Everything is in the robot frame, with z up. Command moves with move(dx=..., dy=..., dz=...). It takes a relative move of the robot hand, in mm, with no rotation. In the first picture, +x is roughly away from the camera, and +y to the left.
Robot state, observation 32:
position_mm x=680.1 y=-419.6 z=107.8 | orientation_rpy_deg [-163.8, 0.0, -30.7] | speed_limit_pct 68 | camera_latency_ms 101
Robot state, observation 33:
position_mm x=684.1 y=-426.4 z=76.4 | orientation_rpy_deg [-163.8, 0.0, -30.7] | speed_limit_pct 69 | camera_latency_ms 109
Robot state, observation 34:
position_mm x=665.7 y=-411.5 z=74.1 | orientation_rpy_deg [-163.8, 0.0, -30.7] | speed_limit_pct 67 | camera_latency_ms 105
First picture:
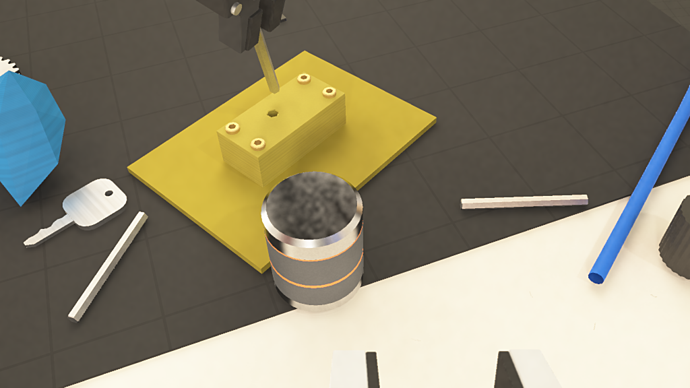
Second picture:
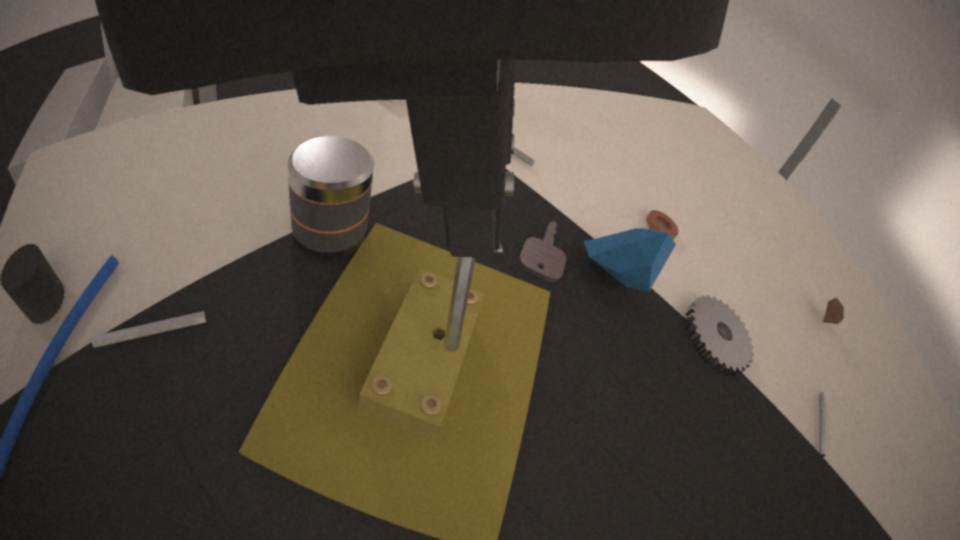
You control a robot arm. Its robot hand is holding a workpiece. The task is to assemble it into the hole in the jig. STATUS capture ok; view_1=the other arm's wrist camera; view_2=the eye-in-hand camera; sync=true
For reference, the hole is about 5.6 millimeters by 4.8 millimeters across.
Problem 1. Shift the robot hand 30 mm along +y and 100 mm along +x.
move(dx=100.0, dy=30.0, dz=0.0)
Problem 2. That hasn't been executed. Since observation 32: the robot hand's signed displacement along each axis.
x=-14.4 y=8.1 z=-33.7
